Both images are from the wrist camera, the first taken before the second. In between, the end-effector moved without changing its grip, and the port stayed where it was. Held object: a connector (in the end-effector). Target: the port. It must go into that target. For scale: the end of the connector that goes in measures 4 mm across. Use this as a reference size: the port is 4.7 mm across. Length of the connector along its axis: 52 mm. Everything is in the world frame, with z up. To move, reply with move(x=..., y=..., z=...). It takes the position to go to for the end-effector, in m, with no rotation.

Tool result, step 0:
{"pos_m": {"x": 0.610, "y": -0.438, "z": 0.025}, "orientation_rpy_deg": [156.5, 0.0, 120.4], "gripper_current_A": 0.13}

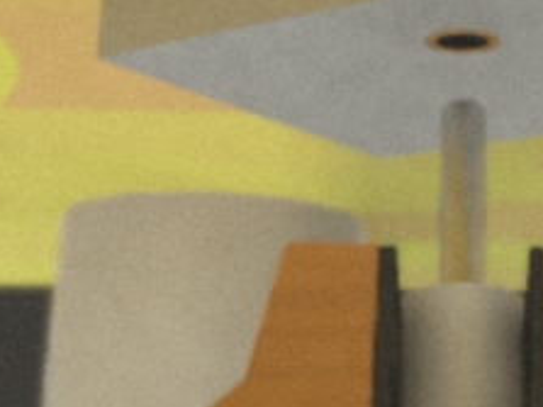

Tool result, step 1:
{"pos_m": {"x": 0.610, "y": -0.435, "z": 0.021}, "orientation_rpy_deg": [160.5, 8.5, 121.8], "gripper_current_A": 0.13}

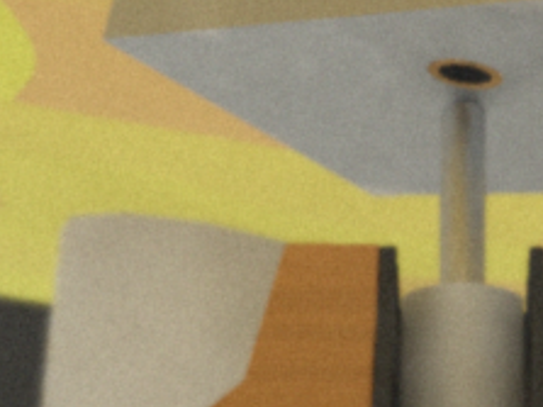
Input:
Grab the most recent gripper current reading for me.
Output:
0.13 A
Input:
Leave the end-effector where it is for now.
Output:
move(x=0.610, y=-0.435, z=0.021)
